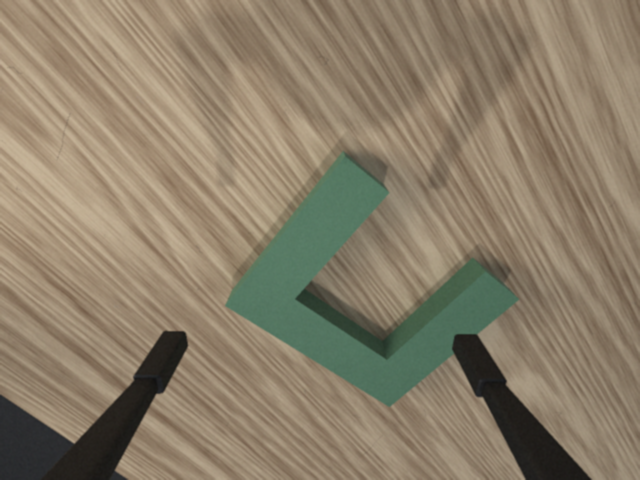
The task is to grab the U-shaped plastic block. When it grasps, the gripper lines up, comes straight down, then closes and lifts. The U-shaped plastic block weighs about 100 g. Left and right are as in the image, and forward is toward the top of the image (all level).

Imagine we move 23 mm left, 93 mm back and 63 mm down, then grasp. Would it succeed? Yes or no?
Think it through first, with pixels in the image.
Open fingertips: [210, 392] and [357, 393]
Their height above the table: 9 mm
Way in: clear.
Between the pads: nothing. They close 10 mm to the side of it.
Answer: No
